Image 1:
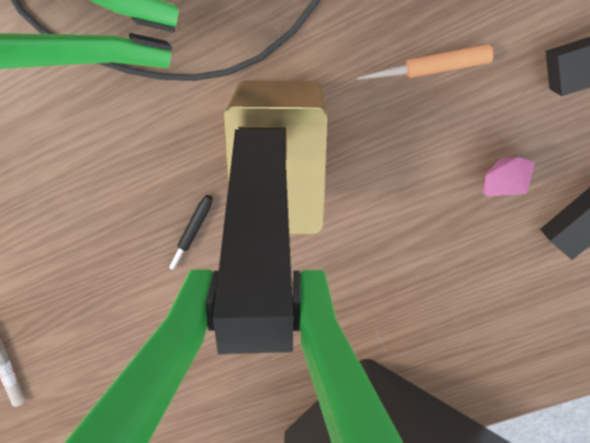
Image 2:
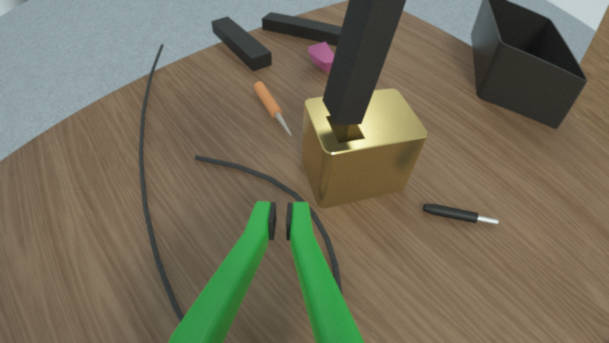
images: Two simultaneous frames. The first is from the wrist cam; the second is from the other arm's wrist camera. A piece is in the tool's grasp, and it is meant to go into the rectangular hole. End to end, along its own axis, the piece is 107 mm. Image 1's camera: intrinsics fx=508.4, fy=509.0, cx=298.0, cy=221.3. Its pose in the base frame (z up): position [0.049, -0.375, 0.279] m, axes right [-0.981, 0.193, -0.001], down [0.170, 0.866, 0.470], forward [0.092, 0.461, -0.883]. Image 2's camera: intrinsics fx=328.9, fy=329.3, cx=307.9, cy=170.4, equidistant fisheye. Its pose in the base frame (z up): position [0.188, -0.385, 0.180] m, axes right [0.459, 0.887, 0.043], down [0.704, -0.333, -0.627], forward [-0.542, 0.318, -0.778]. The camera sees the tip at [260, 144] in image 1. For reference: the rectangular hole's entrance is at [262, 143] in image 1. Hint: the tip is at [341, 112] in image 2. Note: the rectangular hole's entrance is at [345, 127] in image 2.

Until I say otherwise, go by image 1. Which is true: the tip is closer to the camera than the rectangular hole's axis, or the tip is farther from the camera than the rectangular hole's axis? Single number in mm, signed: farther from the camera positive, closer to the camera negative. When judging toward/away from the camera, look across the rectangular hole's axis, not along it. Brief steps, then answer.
Image 1: tip at [260, 144], rectangular hole at [262, 143]
Image 2: tip at [341, 112], rectangular hole at [345, 127]
Let g be the gap along the axis, d the offset away from image 1's camera, and s the offset to the right in image 1
s ≈ -1.0 mm
In image 1 it looks 0.6 mm out along the axis: 0.34 g + 0.94 d + 0.01 s = 0.6
In image 2 it looks 7.6 mm out along the axis: 0.73 g + 0.17 d + 0.66 s = 7.6
Solving: g = 12.2 mm, d = -3.8 mm
Final answer: -3.8
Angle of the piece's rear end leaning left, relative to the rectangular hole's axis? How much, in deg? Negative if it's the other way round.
-5
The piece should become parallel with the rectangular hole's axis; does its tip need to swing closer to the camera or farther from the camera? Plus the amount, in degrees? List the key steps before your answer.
If it were straight, the piece would be seen about 20° from end-on
It's seen about 29° from end-on
Its rear end leans 29 - 20 = 9° farther from the camera, so its tip points closer to the camera
Final answer: Farther, 9°
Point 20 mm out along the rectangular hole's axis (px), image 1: [259, 159]
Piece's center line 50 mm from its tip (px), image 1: [258, 212]
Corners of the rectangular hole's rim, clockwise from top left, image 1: [238, 127], [286, 127], [286, 159], [239, 159]
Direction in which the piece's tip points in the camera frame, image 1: [-0.04, -0.61, 0.79]
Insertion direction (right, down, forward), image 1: [0.00, -0.47, 0.88]
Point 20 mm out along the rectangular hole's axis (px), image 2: [349, 99]
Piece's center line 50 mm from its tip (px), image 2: [368, 26]
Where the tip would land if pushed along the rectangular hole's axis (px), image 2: [338, 128]
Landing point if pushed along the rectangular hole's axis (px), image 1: [262, 135]
